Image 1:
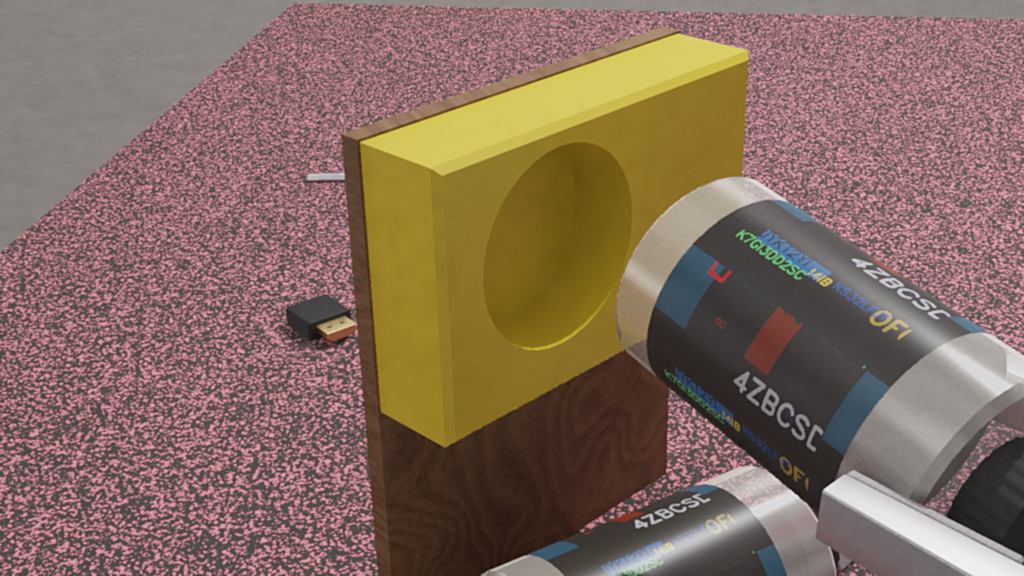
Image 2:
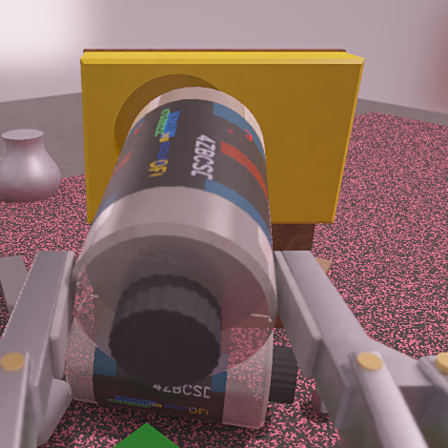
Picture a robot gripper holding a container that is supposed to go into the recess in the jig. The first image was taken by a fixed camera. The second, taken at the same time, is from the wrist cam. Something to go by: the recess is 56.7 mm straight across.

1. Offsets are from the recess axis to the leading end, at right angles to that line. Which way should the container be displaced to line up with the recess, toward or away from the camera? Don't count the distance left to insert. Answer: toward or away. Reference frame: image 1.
toward
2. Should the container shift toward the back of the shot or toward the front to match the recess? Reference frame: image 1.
Toward the front
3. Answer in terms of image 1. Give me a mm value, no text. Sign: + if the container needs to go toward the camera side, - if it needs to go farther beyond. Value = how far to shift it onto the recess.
0.7
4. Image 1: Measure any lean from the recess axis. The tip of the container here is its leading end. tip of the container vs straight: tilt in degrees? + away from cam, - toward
+3°
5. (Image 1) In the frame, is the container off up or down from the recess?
up
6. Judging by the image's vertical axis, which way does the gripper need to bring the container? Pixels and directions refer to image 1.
Down
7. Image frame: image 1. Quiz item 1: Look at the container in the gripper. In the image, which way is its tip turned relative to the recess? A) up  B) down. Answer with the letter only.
A
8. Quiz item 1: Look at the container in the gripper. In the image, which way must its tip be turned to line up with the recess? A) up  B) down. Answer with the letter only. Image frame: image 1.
B
